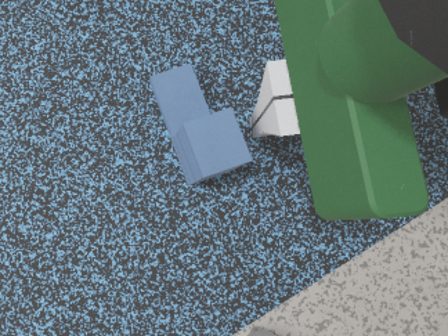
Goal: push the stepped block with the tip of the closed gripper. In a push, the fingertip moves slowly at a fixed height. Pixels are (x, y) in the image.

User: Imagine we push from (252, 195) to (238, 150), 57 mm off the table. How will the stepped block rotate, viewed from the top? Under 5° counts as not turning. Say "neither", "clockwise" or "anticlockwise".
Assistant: anticlockwise
